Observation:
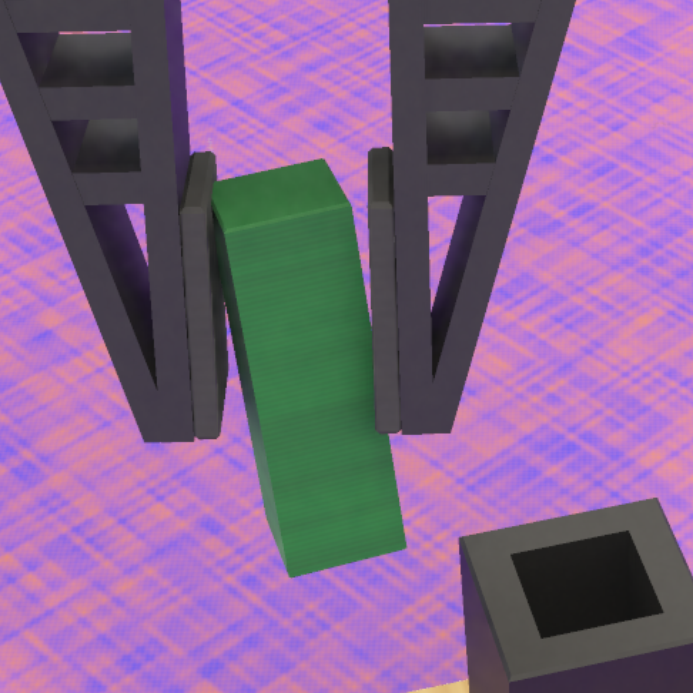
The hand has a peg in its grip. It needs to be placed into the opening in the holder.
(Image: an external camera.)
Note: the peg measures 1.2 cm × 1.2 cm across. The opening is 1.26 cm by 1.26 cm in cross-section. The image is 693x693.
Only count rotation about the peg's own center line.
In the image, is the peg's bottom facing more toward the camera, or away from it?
away

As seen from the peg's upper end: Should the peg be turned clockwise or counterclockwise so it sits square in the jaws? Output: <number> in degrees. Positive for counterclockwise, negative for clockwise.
-13

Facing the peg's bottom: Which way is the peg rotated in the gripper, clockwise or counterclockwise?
clockwise
